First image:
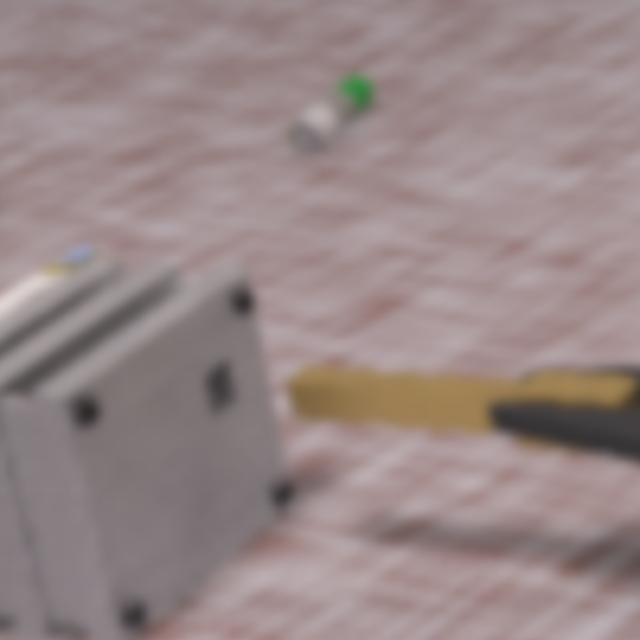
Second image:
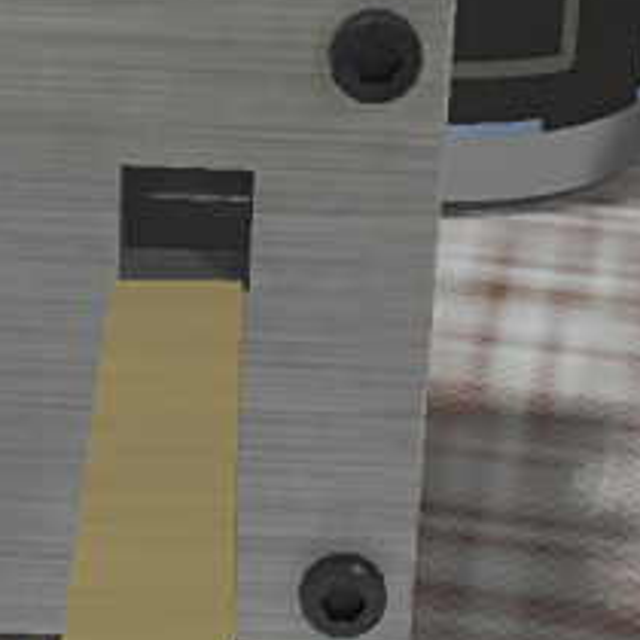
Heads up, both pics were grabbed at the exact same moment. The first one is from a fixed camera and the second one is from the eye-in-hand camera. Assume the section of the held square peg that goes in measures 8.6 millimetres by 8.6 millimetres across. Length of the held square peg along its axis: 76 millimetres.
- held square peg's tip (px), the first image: (298, 391)
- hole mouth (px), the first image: (220, 388)
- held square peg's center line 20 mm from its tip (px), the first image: (383, 398)
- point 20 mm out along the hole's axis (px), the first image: (303, 394)
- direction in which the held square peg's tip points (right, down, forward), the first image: [-0.94, -0.11, 0.32]
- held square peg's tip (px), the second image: (176, 337)
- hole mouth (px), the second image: (185, 229)
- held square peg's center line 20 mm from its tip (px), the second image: (164, 487)
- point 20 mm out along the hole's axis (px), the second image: (175, 351)
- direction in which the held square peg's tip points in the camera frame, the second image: [0.02, -0.36, 0.93]
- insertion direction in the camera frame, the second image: [0.02, -0.36, 0.93]
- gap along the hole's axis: 18.9 mm
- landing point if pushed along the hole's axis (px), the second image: (185, 222)
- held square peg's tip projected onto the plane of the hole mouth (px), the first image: (219, 385)

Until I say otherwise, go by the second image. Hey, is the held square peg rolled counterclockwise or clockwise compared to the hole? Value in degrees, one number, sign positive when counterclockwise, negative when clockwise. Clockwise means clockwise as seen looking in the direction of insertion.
2

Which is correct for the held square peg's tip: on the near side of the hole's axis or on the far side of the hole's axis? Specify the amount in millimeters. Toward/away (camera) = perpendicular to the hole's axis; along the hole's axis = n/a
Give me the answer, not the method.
near side, 0.5 mm

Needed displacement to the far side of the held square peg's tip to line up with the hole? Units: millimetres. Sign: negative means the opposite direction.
0.5
